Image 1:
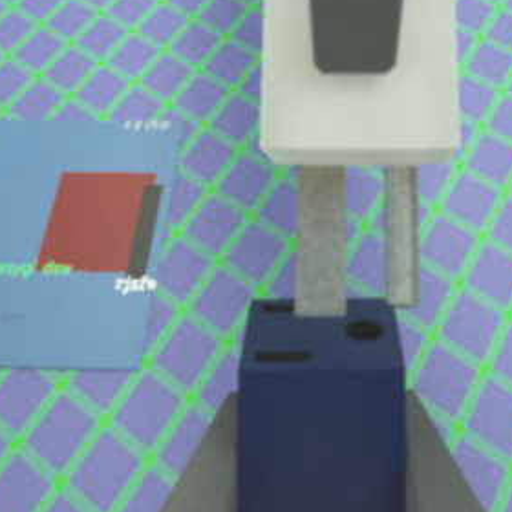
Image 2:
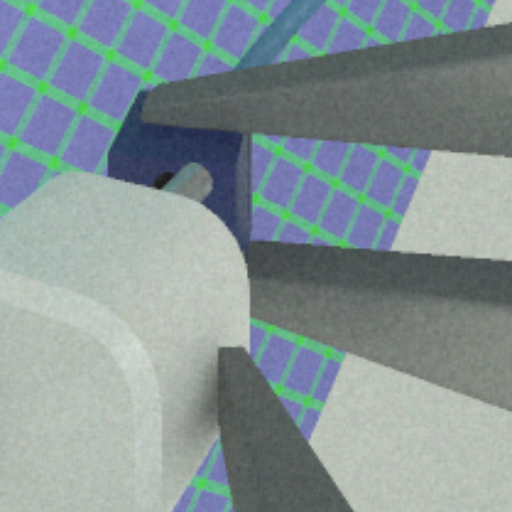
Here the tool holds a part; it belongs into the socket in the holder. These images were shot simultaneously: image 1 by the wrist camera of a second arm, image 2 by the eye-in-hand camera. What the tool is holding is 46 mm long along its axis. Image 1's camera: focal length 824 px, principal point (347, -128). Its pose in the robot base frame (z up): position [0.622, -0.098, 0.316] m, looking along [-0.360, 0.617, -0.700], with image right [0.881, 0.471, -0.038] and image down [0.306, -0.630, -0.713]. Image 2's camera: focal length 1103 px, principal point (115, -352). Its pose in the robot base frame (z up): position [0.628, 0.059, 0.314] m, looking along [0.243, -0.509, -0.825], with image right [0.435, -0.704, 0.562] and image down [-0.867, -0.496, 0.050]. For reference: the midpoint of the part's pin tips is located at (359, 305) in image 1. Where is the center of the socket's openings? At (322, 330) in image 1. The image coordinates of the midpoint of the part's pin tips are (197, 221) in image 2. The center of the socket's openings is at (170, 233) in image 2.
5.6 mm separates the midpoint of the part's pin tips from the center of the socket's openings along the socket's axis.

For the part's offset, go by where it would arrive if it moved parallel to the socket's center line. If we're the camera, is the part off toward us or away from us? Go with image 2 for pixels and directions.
toward us
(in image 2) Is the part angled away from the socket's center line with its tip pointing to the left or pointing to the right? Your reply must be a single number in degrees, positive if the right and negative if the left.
15
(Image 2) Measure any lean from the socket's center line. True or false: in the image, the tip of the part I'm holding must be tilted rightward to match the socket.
False
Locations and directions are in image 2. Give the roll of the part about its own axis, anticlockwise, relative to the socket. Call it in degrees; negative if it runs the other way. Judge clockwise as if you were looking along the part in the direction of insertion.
0
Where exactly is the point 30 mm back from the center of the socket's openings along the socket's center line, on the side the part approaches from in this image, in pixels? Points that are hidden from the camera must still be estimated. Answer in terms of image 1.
(322, 111)
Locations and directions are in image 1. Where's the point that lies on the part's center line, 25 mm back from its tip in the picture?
(358, 109)
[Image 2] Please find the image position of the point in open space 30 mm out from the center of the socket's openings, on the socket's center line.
(129, 360)
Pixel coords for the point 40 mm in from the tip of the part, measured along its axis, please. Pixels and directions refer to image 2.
(49, 386)
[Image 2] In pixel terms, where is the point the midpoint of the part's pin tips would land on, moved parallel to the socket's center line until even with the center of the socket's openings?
(203, 202)
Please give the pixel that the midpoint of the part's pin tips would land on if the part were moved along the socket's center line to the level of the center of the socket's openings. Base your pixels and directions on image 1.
(359, 348)
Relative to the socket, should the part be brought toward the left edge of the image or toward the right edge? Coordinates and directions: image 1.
It should be brought toward the left edge.
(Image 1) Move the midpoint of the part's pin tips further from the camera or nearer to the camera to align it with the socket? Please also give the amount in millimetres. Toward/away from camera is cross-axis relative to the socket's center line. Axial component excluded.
further, 4.6 mm
